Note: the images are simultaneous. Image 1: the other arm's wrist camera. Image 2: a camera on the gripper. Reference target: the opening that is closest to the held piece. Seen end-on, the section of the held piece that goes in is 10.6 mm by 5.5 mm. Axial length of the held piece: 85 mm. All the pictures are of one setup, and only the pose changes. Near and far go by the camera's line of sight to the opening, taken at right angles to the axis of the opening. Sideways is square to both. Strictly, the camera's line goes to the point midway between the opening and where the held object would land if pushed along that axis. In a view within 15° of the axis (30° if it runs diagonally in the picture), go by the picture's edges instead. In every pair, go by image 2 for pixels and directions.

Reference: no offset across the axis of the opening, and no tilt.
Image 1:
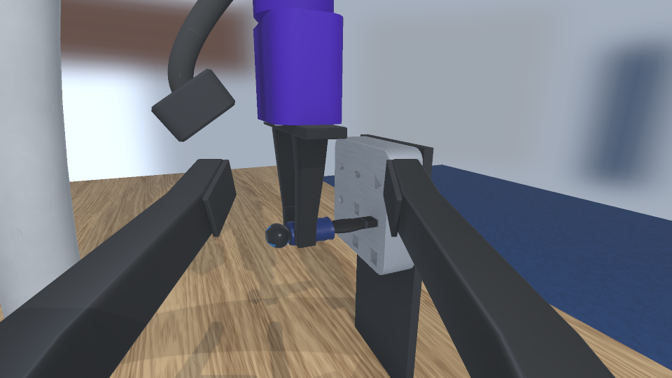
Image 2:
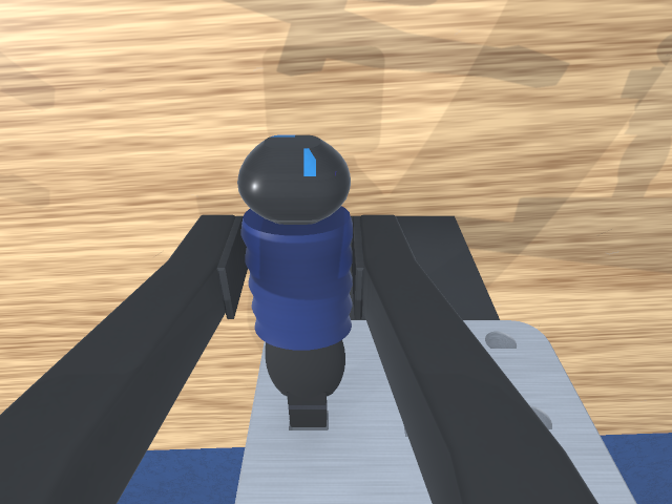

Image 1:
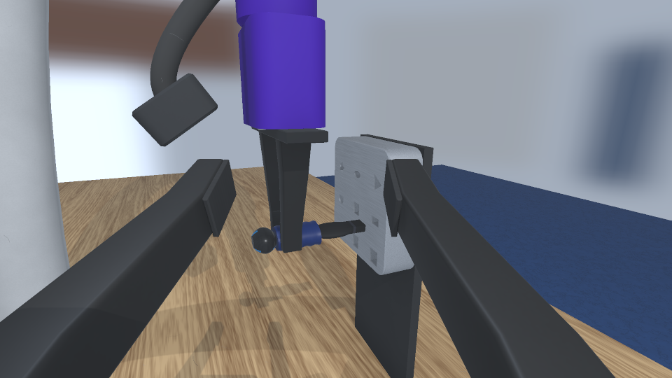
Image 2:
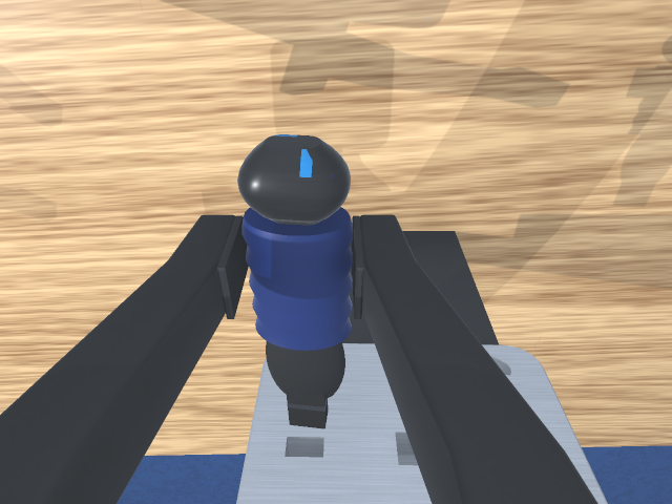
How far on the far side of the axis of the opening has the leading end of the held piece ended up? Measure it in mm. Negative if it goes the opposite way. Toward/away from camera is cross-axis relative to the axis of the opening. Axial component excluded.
2.5

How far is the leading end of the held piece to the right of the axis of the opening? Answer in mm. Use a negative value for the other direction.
1.8

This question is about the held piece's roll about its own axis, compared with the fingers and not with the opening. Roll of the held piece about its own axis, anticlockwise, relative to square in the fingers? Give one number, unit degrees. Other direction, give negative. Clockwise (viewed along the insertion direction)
-7

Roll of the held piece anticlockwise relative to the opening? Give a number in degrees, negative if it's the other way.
-6

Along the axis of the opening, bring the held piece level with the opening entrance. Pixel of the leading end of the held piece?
(310, 438)

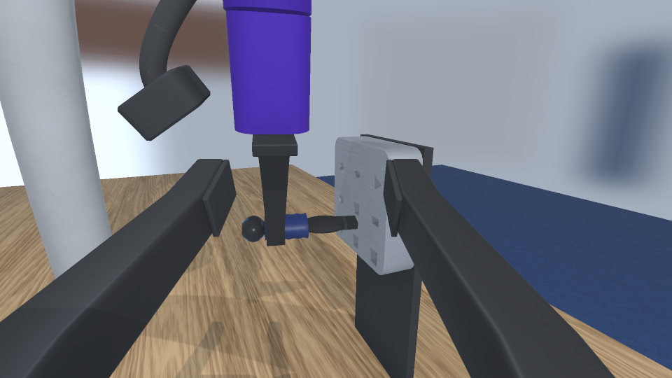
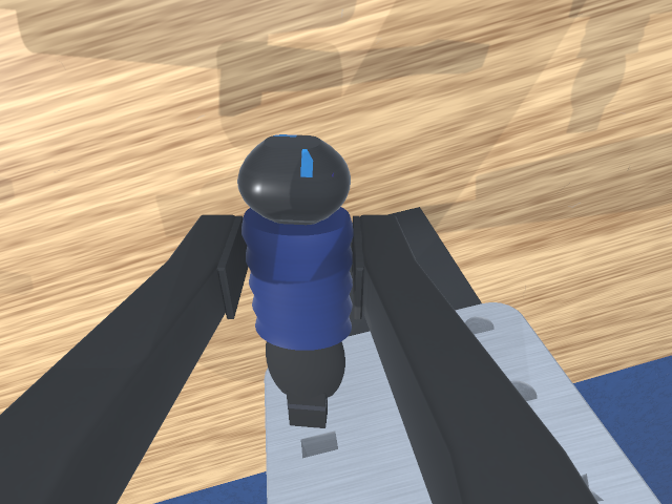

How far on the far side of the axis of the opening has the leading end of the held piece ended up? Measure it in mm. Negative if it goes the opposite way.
-1.5

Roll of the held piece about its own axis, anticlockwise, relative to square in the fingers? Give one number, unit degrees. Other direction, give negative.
-5

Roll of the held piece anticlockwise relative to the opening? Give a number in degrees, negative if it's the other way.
-14

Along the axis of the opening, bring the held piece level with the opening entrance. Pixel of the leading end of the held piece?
(320, 448)

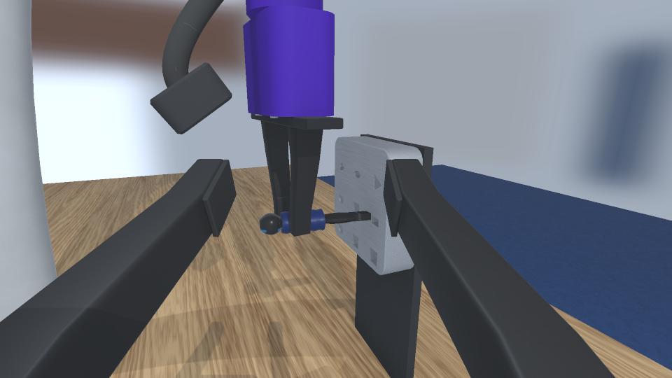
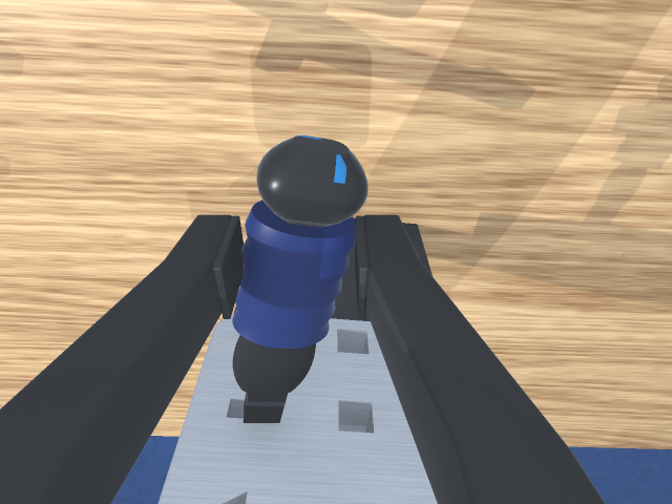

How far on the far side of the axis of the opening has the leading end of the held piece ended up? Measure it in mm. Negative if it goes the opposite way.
-4.4

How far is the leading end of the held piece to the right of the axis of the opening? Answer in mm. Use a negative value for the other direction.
4.1

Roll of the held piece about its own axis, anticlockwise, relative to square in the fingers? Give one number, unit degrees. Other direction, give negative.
9

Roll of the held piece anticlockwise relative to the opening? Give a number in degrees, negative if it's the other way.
9

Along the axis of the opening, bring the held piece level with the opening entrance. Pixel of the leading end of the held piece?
(261, 421)

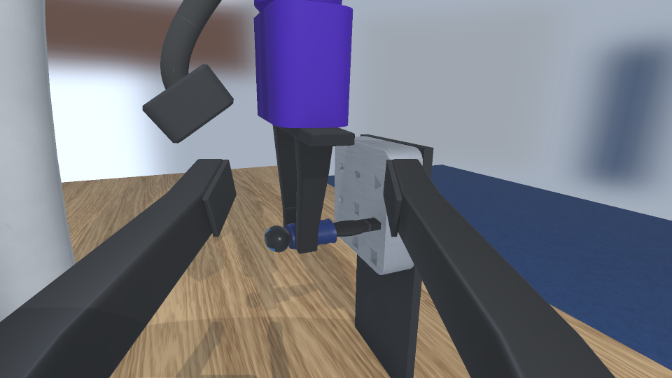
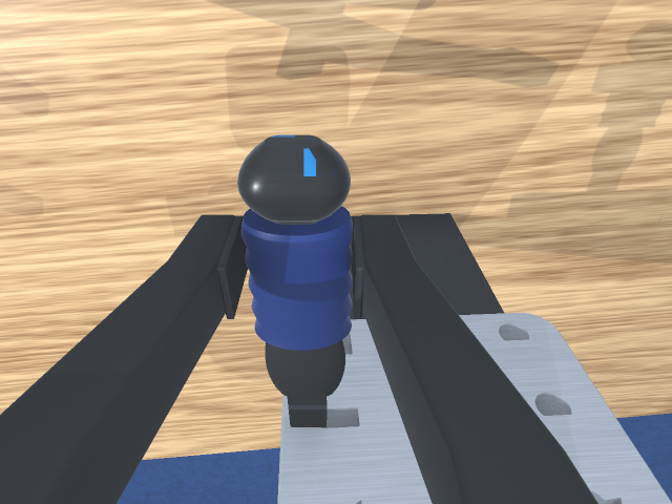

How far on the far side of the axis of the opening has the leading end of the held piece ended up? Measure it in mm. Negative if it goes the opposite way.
-1.9

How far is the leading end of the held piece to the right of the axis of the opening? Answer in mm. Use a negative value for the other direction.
-9.3

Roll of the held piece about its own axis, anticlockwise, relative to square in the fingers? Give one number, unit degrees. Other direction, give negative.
0

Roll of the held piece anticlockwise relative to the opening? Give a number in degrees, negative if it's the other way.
-3

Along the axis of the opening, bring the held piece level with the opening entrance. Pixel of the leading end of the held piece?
(309, 424)
